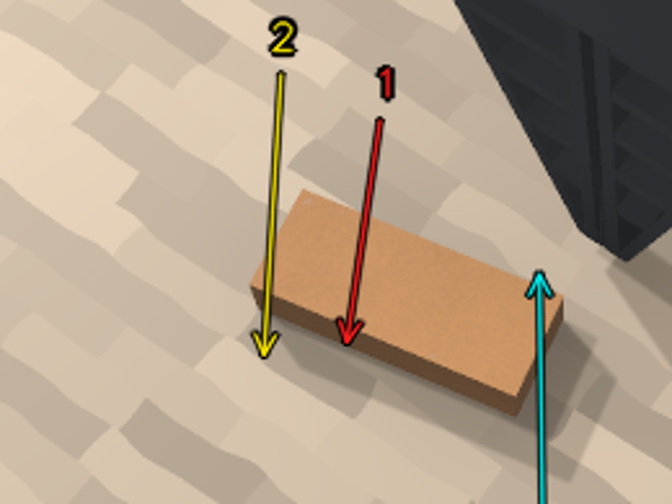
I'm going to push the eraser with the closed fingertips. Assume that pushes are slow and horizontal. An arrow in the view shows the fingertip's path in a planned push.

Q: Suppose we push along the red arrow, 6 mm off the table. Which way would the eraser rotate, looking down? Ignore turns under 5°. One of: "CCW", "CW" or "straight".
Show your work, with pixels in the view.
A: The push goes from (380, 120) to (346, 342).
In the view, it goes mostly down.
The center of mass is at (408, 302).
The push's line passes left of the center of mass.
Pushing down, left of the center of mass, turns it counterclockwise.
Answer: CCW
